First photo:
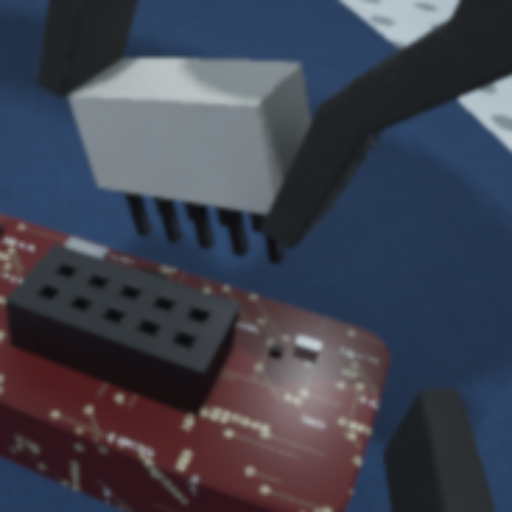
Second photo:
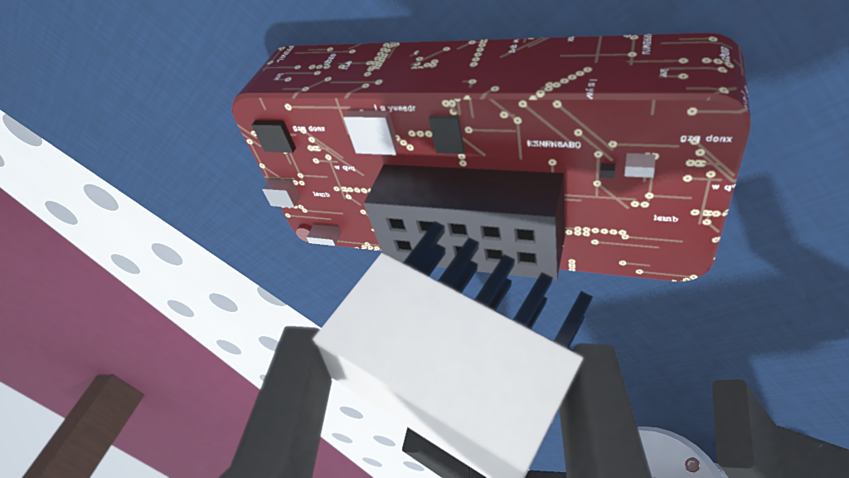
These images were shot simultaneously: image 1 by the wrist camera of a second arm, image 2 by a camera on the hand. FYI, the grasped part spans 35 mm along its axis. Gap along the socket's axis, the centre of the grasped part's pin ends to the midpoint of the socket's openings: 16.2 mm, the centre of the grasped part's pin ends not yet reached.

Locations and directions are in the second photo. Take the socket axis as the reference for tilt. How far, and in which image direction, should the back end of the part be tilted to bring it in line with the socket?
15° to the right
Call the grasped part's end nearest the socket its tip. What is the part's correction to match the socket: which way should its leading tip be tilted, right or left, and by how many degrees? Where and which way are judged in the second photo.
Left, 15 degrees
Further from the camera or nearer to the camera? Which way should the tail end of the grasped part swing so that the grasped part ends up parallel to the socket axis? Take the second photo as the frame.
Nearer
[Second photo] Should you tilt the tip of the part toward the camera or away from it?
away
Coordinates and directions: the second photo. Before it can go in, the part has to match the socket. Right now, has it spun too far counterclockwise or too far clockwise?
clockwise
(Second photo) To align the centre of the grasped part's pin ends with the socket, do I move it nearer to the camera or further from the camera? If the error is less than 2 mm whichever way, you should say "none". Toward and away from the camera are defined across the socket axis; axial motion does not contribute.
Further
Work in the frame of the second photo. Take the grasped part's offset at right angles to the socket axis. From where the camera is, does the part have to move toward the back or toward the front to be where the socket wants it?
back
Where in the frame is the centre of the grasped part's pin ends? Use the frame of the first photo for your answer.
[217, 234]
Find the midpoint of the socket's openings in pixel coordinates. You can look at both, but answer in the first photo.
[122, 302]
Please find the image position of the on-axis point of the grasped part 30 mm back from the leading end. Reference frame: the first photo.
[185, 102]
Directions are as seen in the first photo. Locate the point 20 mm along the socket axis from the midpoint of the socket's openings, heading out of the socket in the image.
[124, 227]
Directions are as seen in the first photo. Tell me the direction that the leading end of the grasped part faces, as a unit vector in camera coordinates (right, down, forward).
[0.27, 0.79, 0.54]
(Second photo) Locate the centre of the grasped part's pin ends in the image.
[507, 270]
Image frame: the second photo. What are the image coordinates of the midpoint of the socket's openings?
[460, 241]
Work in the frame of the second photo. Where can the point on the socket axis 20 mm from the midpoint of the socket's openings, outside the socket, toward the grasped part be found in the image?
[438, 308]
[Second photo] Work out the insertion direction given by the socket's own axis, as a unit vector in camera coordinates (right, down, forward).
[0.29, -0.73, 0.62]
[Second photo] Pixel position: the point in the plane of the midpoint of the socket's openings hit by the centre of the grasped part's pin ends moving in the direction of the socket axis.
[522, 214]
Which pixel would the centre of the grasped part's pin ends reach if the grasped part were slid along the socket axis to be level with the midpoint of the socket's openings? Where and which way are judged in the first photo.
[210, 292]
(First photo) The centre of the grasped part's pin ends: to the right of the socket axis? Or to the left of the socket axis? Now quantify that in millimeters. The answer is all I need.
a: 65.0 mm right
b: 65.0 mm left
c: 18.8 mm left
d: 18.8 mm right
d
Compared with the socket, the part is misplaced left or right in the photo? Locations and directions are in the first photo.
Right
